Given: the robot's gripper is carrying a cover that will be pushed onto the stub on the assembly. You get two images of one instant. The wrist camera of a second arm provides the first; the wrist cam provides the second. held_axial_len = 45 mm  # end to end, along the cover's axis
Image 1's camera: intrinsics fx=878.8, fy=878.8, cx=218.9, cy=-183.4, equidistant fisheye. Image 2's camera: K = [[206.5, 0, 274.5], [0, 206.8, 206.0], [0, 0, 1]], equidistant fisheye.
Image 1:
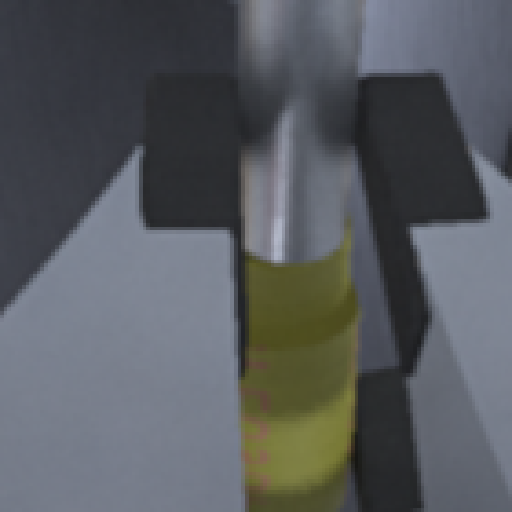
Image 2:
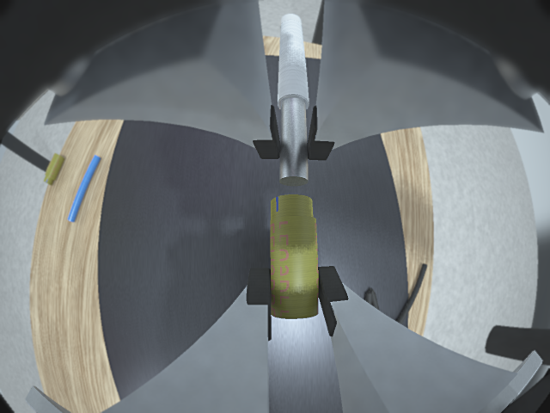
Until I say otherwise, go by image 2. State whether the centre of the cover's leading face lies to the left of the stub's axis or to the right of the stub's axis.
Left
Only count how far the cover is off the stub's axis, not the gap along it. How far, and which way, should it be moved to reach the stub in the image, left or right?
0.8 mm right
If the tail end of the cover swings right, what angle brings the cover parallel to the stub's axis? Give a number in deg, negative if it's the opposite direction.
-3
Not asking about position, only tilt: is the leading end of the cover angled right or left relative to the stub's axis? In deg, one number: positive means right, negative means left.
-3
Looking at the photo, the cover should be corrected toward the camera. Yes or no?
Yes
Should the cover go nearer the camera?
Yes
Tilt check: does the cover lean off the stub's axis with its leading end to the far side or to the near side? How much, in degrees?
2 degrees to the far side
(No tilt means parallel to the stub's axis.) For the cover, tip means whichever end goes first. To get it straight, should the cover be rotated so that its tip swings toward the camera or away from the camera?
Toward the camera
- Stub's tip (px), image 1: (289, 228)
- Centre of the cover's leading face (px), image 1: (274, 220)
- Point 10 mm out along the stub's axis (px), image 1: (284, 299)
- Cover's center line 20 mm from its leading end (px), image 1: (275, 347)
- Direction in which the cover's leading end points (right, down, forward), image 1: [-0.04, -0.99, -0.15]
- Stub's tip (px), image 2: (293, 181)
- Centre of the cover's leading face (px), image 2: (291, 200)
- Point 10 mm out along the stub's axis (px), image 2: (293, 207)
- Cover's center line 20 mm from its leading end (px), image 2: (292, 249)
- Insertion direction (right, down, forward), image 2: [0.03, -0.97, 0.22]
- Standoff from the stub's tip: 5.4 mm
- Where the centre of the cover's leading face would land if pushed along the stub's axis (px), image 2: (291, 188)
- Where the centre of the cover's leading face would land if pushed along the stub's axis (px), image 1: (275, 181)
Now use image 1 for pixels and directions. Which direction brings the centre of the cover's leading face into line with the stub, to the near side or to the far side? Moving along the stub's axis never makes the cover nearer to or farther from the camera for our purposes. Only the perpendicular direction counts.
Near side
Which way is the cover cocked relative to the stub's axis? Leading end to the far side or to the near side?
Far side
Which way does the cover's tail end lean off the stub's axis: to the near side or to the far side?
Near side
